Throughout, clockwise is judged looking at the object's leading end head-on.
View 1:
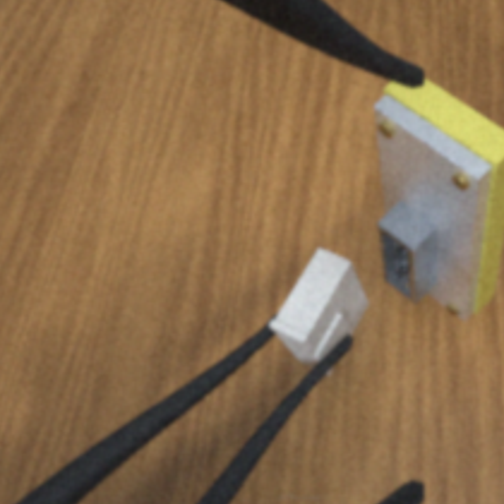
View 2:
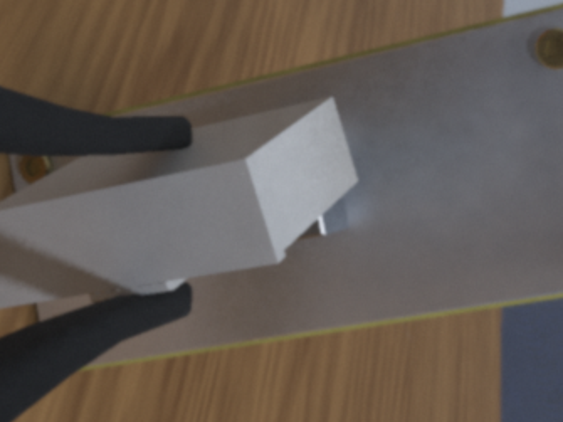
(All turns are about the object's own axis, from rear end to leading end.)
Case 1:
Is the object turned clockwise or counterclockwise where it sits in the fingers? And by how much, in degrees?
12.1° clockwise

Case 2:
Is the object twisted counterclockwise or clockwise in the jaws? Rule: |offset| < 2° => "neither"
clockwise

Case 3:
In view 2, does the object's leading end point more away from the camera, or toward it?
away
